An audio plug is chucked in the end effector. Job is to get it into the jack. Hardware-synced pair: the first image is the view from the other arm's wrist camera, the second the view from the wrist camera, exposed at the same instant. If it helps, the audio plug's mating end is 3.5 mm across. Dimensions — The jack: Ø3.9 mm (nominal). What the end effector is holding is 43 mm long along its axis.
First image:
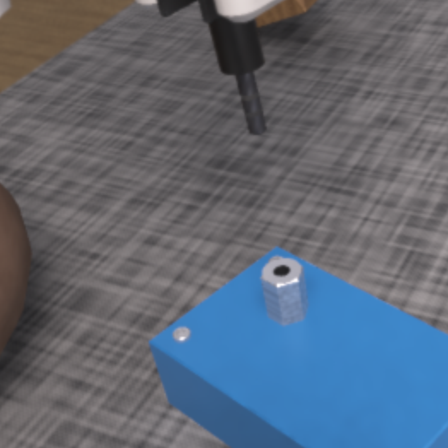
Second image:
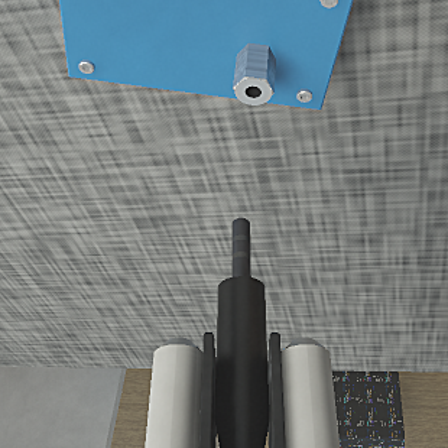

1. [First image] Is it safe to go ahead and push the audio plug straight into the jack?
Not yet. Swing the audio plug's tail end 3° right and 3° toward the camera, pivoting on its tip. Then push it straight in.
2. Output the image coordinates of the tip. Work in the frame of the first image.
[258, 132]
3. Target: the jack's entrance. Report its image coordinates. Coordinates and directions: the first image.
[281, 271]
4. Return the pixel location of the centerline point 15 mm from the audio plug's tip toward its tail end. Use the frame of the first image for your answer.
[241, 60]
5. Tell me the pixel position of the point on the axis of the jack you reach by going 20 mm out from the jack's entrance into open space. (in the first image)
[269, 197]
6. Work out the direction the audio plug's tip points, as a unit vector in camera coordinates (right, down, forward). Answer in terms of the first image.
[0.13, 0.79, 0.61]
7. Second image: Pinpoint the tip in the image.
[241, 221]
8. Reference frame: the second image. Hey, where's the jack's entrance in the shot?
[253, 92]
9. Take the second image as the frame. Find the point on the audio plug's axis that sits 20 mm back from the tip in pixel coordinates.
[241, 320]
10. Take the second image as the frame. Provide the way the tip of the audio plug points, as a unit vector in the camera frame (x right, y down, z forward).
[0.01, -0.71, 0.70]
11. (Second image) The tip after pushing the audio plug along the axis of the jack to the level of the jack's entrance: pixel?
[252, 91]
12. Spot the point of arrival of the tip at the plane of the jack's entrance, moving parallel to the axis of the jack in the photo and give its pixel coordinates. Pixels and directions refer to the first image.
[281, 271]
